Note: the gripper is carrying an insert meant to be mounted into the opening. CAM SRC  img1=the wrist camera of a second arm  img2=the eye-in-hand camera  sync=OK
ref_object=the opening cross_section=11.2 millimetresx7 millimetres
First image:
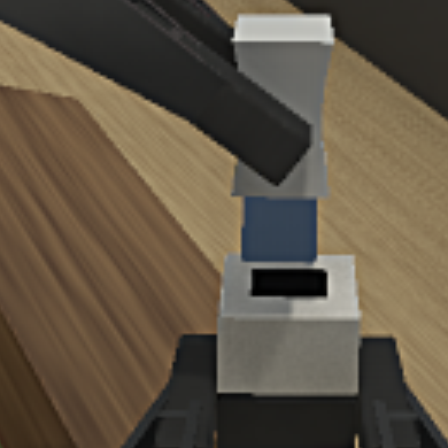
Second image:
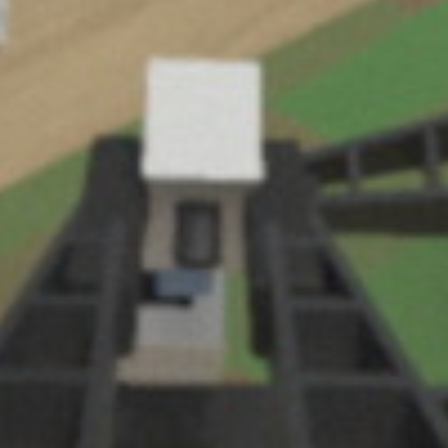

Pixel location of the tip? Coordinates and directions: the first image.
(279, 251)

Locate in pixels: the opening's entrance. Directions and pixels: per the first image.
(289, 282)

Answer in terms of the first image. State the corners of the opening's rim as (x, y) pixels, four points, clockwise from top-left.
(253, 269), (324, 270), (326, 296), (251, 296)

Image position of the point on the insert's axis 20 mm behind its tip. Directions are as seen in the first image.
(281, 123)

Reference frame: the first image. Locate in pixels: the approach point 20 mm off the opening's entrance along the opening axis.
(291, 161)

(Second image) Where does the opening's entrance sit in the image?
(167, 260)

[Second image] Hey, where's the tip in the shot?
(185, 253)

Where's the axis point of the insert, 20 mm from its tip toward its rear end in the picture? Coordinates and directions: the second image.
(195, 178)

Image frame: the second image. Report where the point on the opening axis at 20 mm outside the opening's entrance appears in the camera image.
(181, 190)

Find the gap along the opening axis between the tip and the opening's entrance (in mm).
6

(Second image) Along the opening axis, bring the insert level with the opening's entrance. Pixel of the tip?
(181, 274)

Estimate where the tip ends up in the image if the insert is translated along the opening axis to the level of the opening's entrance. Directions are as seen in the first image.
(278, 290)

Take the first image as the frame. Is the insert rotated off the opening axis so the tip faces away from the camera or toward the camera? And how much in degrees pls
2° toward

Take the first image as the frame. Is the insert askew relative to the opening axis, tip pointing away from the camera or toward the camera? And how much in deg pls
2° toward

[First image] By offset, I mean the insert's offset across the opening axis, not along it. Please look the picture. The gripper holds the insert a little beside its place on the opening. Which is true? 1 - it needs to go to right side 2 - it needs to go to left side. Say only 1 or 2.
1

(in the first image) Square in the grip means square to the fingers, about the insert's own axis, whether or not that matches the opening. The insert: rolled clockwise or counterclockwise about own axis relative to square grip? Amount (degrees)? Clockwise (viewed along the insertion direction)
0°

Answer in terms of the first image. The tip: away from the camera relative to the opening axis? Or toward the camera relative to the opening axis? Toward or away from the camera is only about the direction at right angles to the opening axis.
toward

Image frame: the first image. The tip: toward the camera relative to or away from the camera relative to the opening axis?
toward

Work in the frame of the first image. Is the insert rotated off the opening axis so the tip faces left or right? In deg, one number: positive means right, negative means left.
0

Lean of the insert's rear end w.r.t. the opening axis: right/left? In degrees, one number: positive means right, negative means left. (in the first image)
0

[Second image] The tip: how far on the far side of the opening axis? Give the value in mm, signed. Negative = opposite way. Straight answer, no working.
-1
